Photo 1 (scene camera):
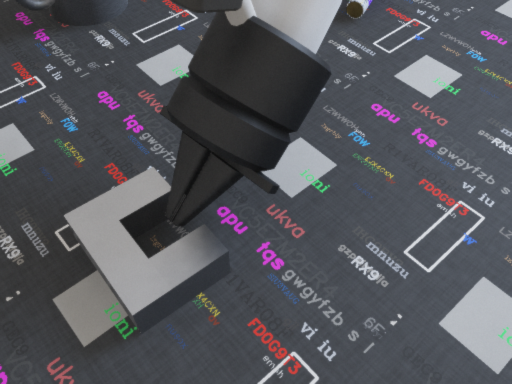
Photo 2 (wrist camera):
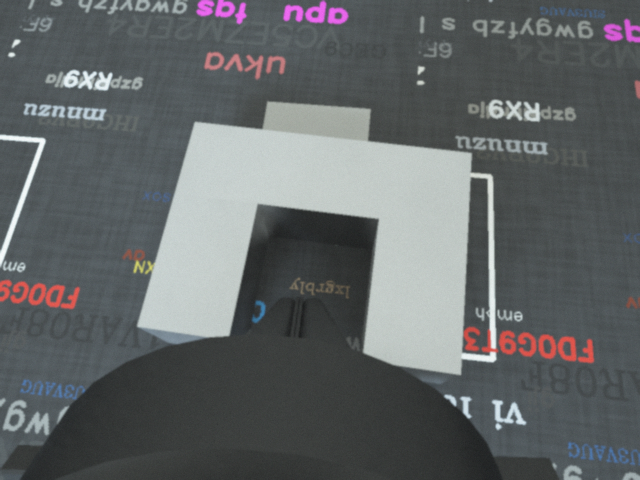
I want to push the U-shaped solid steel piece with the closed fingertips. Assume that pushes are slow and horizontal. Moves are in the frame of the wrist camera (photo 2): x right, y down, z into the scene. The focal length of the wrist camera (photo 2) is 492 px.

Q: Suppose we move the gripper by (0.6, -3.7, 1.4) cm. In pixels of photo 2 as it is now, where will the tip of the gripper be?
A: (321, 178)

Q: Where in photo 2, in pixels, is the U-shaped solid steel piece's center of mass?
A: (317, 237)

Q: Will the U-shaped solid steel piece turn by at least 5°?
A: No

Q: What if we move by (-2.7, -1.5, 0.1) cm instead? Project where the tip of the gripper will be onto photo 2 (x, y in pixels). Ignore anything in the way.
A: (201, 253)
